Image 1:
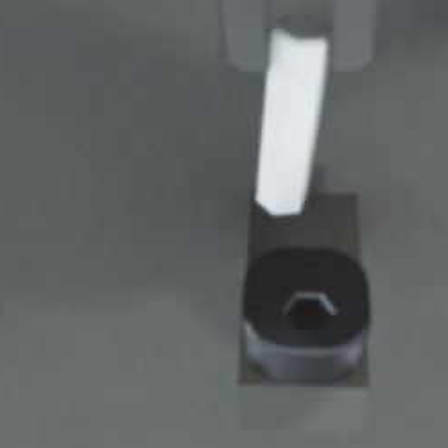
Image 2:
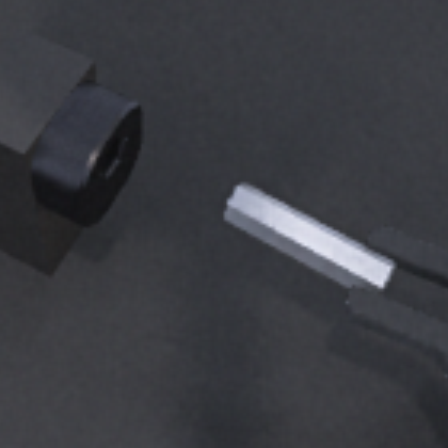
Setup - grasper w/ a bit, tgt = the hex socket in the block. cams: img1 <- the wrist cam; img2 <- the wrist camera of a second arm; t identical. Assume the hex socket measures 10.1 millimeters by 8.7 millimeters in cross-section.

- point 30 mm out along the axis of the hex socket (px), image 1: (317,214)
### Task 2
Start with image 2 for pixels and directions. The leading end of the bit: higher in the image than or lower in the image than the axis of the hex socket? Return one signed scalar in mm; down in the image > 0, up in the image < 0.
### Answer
-2.6
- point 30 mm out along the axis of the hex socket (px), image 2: (235,214)
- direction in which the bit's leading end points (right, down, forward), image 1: [-0.12, 0.64, 0.76]
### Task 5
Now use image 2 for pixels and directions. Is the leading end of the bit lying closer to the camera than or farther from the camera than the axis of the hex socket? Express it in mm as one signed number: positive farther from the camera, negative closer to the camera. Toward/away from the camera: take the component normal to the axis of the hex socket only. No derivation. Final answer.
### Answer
9.1
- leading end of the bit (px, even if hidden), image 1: (281,199)
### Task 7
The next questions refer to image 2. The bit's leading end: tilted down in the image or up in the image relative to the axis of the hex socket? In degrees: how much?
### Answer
4 deg up
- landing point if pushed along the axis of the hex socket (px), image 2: (128,151)
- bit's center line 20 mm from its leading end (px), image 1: (292,115)
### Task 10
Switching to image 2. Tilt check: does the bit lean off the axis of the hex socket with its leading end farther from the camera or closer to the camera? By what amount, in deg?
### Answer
2 deg farther
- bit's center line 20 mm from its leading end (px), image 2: (313,243)
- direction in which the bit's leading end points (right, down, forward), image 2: [-0.84, -0.42, 0.35]
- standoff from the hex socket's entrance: 26.8 mm
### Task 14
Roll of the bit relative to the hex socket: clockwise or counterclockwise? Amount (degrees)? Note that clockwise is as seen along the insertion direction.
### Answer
14 deg counterclockwise
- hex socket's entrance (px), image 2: (113,157)
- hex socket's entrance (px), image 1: (309,312)
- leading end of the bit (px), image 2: (232,199)
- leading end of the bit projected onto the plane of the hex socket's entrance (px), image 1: (278,286)
